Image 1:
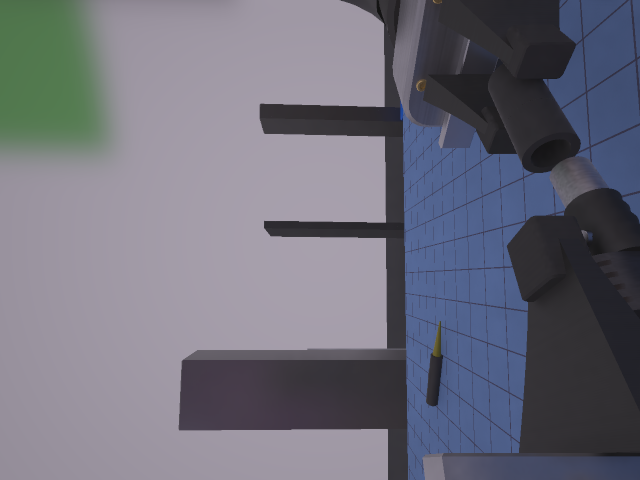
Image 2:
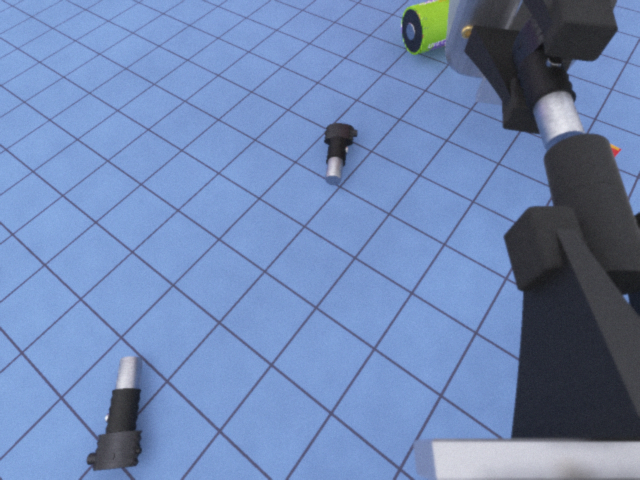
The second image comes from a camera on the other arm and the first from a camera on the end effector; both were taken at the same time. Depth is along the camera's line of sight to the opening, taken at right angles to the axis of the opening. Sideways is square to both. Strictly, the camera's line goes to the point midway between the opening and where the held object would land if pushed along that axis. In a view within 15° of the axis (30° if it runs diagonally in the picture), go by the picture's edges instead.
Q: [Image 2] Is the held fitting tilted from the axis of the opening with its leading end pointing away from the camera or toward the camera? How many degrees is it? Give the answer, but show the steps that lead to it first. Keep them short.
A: Leading end at (565, 142)
30 mm back along its center line: (539, 67)
If it were straight, that would be at (546, 72)
The difference has a component of 7.5 px toward the camera
At about 2.45 px/mm, that's 7.5 / 2.45 = 3.1 mm
Its back end leans asin(3.1 / 30) = 6° that way, so its leading end points away from the camera
=> 6° away

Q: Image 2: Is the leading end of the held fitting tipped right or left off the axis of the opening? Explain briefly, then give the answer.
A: Leading end at (565, 142)
30 mm back along its center line: (539, 67)
If it were straight, that would be at (546, 72)
The difference has a component of 6.0 px left
At about 3.87 px/mm, that's 6.0 / 3.87 = 1.6 mm
Its back end leans asin(1.6 / 30) = 3° that way, so its leading end points right
=> Right

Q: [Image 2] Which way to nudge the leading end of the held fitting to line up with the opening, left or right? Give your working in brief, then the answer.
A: Leading end at (565, 142), opening at (575, 154)
Gap along the axis ≈ 6.8 mm
Pushed straight in, it lands at (569, 161)
Its miss has a component of 7.4 px left
Scale that way ≈ 4.56 px/mm
Offset = 7.4 / 4.56 = 1.6 mm
=> Right

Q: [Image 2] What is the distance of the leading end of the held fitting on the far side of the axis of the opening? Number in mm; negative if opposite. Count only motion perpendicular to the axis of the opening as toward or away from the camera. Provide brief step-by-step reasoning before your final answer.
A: Image 2: leading end at (565, 142), opening at (575, 154)
Image 1: leading end at (569, 170), opening at (550, 153)
Let g be the gap along the axis, d the offset away from image 2's camera, and s the offset to the right in image 2
s ≈ -1.6 mm
In image 2 it looks 3.9 mm out along the axis: 0.79 g - 0.62 d - 0.01 s = 3.9
In image 1 it looks 6.4 mm out along the axis: 0.76 g + 0.63 d + 0.13 s = 6.4
Solving: g = 6.8 mm, d = 2.3 mm
=> 2.3
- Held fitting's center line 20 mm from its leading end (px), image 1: (602, 223)
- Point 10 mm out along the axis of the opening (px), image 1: (564, 179)
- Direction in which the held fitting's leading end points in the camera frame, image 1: [0.05, -0.75, 0.66]
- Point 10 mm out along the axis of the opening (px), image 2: (568, 126)
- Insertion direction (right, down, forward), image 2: [-0.12, 0.87, -0.48]
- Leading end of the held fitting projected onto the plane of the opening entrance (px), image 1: (560, 153)

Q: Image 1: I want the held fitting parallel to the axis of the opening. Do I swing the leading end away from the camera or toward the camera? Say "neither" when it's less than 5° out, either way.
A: Toward

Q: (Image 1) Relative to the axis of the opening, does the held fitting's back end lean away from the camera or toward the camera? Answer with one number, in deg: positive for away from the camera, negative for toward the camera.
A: -6

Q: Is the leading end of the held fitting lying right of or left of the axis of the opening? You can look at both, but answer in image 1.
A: Right
